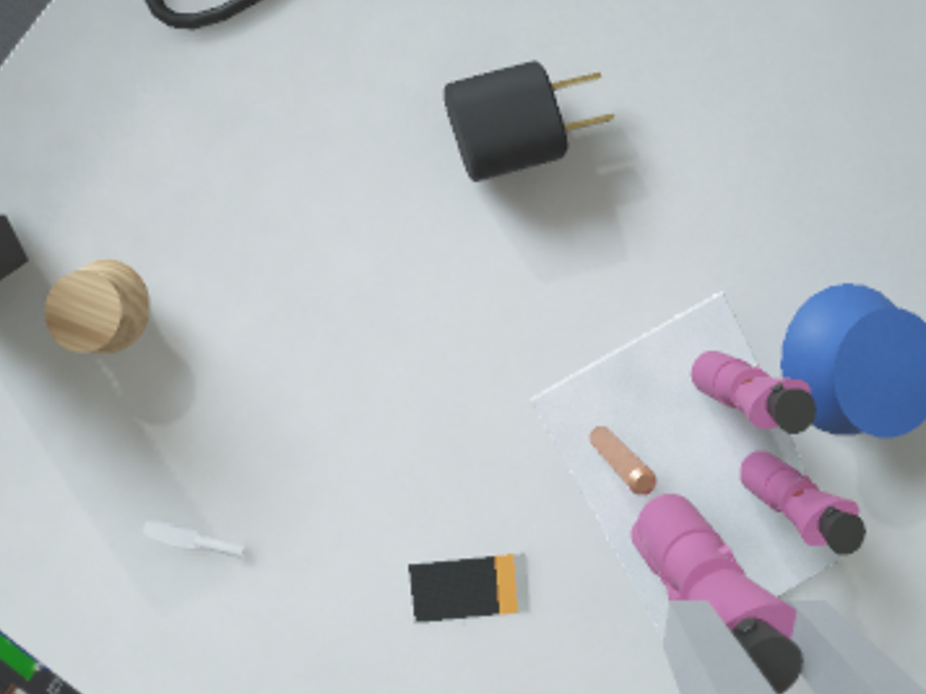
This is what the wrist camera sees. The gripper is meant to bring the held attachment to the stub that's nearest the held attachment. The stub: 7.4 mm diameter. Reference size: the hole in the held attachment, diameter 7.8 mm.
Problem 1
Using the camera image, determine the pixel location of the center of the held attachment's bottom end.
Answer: [667, 523]

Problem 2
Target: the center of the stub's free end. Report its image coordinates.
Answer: [644, 483]

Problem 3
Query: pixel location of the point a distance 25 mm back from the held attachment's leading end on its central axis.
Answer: [699, 568]

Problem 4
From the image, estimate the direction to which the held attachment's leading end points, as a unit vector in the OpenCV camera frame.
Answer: [-0.03, -0.40, 0.92]

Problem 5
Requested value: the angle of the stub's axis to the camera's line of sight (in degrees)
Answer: 20.8

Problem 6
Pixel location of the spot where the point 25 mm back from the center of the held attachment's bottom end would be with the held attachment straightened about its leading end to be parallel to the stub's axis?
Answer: [700, 562]

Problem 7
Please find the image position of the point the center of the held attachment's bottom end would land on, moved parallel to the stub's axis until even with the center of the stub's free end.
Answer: [639, 491]

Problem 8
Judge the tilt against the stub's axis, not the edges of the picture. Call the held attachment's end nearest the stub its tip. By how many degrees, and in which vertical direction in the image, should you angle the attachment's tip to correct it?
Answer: 2.9° down

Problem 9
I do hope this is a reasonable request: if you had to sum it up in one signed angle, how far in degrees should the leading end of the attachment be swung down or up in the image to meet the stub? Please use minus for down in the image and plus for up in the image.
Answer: -2.9°

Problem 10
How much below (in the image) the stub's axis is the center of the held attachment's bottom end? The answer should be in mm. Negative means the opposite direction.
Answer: 2.3

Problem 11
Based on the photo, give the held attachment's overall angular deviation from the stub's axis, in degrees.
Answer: 2.9
